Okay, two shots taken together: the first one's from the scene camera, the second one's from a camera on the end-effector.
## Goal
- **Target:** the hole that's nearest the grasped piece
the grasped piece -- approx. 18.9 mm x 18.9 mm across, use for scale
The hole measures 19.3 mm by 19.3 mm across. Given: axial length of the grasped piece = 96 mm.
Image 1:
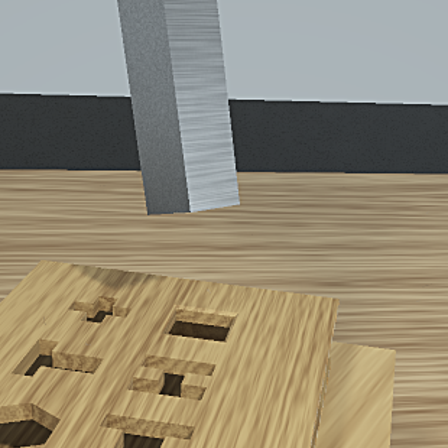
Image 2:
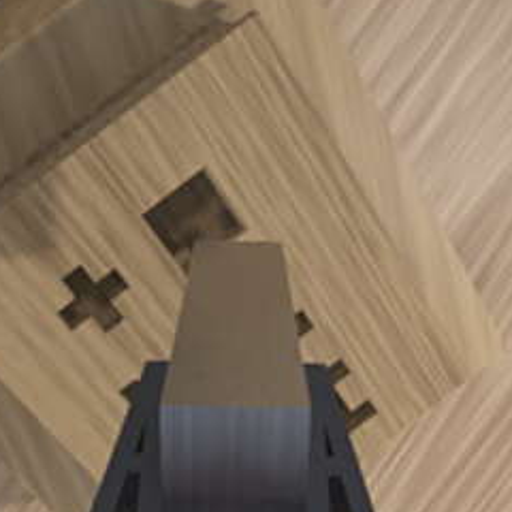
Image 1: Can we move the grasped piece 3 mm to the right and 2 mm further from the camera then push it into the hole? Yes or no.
No. Swing the grasped piece's tail end 10° to the right and 16° nearer to the camera, pivoting on its tip. Twist it 35° anticlockwise, as seen from its tail end. Then make that move, and push it straight in.
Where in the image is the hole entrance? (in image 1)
x=199, y=322
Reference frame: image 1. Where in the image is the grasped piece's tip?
x=193, y=209
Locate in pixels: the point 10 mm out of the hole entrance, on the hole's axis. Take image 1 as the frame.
x=200, y=293
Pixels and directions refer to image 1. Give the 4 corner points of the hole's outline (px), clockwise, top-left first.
x=176, y=306, x=235, y=313, x=223, y=340, x=161, y=331
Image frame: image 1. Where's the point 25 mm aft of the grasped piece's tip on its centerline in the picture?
x=181, y=118
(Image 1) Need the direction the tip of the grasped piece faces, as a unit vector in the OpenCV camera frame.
[0.11, 0.95, 0.29]
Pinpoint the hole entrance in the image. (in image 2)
x=194, y=222
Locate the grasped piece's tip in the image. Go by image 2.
x=237, y=283
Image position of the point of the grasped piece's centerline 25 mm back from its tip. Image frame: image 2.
x=237, y=315
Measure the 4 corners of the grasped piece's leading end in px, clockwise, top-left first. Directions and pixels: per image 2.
x=195, y=239, x=281, y=241, x=279, y=324, x=195, y=323
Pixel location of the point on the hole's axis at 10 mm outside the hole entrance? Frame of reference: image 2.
x=205, y=233
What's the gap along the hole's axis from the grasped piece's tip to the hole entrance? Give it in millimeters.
37 mm
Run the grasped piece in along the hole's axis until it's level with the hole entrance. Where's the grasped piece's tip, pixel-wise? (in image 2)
x=192, y=237
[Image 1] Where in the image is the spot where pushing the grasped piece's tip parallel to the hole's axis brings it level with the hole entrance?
x=189, y=325
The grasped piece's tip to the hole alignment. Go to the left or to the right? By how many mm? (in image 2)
1 mm right
